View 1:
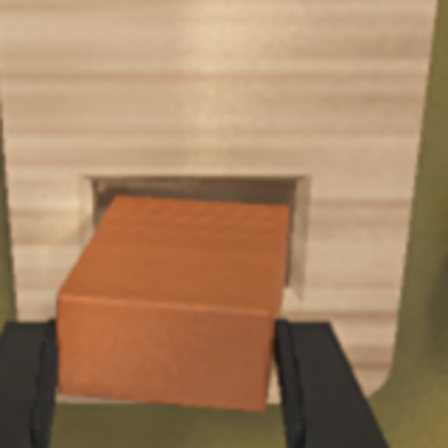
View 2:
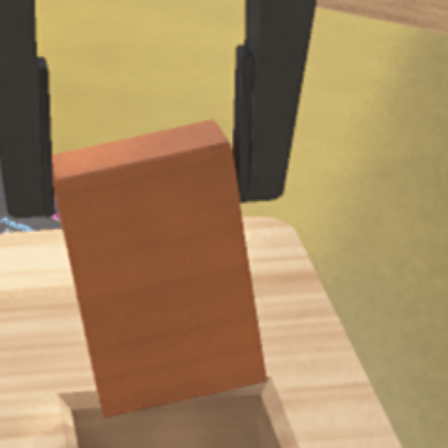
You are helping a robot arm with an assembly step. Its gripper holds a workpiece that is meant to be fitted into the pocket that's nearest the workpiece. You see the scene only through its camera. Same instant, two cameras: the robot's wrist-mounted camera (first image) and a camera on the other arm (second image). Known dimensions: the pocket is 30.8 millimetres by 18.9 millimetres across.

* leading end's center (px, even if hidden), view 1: [201, 243]
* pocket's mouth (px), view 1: [193, 242]
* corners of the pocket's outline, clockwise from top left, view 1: [90, 186], [298, 186], [290, 294], [94, 294]
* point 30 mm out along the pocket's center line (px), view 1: [198, 354]
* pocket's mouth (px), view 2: [175, 422]
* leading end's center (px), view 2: [179, 383]
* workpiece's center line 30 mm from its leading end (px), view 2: [144, 196]
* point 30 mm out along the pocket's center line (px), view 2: [177, 245]
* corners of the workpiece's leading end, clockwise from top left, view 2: [97, 384], [249, 351], [264, 382], [106, 417]
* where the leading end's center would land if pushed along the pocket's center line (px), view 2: [178, 412]
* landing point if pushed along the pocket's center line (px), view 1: [200, 226]

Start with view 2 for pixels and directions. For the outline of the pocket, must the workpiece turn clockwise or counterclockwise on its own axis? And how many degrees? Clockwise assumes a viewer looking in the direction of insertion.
0°

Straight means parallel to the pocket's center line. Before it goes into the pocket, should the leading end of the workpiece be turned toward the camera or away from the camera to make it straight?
away

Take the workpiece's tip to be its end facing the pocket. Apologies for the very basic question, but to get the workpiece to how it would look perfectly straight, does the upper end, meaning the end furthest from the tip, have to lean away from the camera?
No

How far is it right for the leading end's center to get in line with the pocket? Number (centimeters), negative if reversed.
-0.05

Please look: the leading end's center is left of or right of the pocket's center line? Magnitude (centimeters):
right, 0.05 cm

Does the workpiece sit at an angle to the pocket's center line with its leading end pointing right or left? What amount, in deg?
right, 10°
